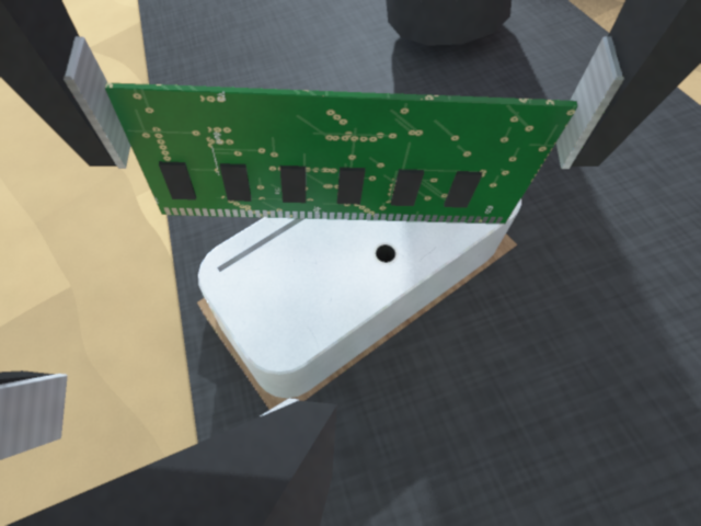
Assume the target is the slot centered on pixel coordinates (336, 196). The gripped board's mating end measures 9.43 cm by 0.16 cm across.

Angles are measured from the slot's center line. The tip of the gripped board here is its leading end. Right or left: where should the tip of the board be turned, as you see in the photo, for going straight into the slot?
right
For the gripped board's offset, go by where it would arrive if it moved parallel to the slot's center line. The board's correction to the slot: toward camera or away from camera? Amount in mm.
Away from camera, 26.7 mm.
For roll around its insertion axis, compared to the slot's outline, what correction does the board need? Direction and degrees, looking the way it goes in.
Counterclockwise 36.7°
